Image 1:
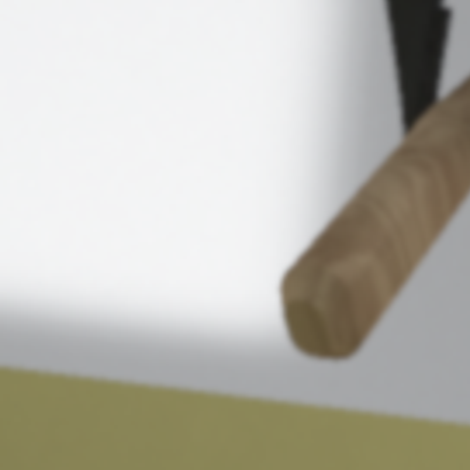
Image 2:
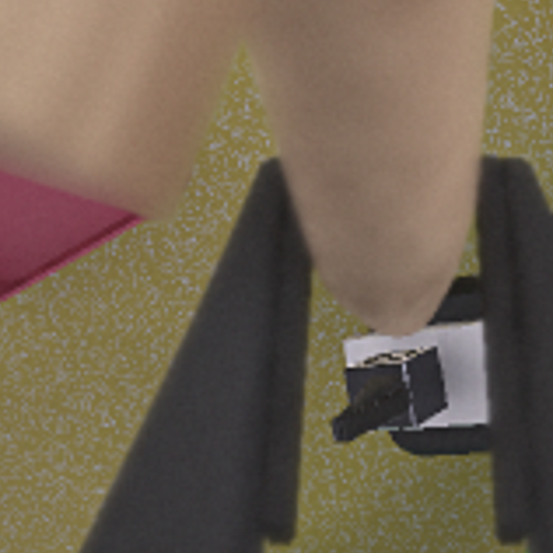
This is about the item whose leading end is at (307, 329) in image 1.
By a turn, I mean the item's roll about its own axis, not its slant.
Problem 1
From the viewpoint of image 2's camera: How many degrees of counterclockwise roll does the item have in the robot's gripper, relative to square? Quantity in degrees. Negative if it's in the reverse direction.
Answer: -17
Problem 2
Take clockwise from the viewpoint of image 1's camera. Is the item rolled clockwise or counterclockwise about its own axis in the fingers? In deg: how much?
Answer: Counterclockwise, 17°
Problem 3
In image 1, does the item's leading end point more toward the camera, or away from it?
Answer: Toward
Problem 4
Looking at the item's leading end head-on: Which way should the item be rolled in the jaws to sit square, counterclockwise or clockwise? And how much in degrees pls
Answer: Clockwise, 17°
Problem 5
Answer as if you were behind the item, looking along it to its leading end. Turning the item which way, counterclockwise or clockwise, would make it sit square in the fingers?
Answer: Counterclockwise
